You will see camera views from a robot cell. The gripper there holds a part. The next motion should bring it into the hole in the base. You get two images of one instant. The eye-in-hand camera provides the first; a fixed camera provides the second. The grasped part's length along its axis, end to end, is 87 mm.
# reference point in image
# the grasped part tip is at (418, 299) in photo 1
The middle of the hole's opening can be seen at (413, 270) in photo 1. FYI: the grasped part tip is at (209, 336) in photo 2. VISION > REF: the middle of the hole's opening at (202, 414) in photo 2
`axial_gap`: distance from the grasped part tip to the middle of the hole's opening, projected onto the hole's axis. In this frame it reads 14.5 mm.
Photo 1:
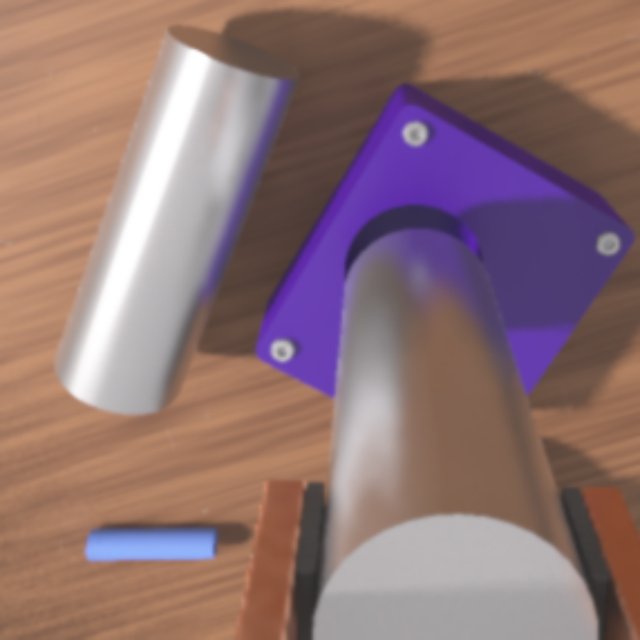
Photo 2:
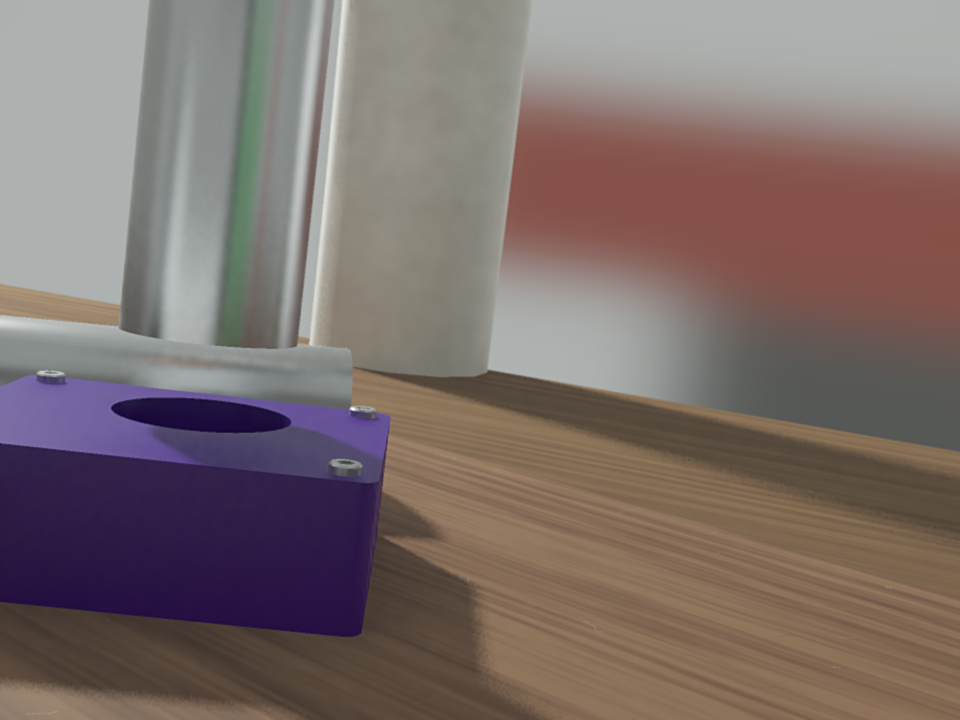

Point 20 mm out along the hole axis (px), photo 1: (420, 310)
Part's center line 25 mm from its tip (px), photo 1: (424, 358)
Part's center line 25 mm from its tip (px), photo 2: (223, 198)
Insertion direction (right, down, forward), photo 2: [-0.12, 0.99, 0.12]
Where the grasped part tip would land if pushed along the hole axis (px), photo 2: (202, 414)
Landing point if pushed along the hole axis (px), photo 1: (413, 270)

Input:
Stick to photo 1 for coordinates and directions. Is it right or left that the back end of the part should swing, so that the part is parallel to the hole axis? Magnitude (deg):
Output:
1.2° right

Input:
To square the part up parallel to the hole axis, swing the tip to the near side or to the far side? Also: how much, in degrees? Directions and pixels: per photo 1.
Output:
1.0° to the near side

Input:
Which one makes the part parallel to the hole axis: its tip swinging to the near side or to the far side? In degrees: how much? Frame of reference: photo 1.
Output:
1.0° to the near side
